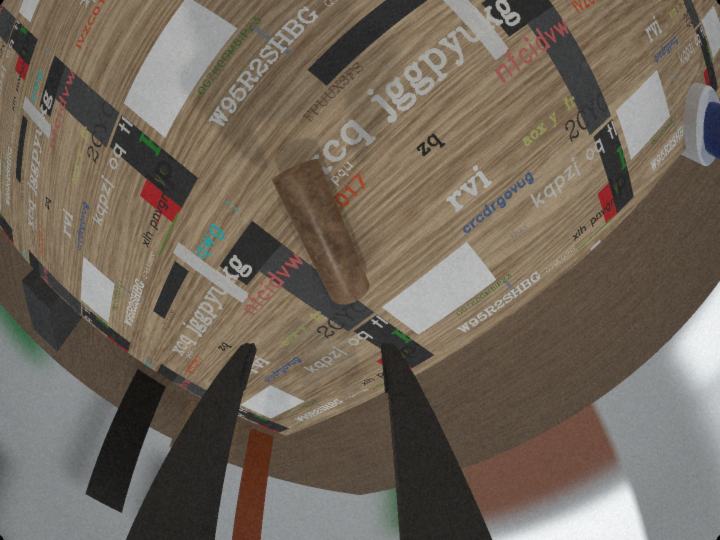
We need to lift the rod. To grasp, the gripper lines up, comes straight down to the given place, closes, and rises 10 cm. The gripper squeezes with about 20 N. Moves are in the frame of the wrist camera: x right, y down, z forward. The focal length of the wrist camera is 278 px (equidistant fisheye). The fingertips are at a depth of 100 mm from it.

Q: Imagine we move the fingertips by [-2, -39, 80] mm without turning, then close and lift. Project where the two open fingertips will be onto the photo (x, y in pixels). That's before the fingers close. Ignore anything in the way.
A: [295, 256] and [368, 253]

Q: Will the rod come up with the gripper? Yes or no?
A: Yes
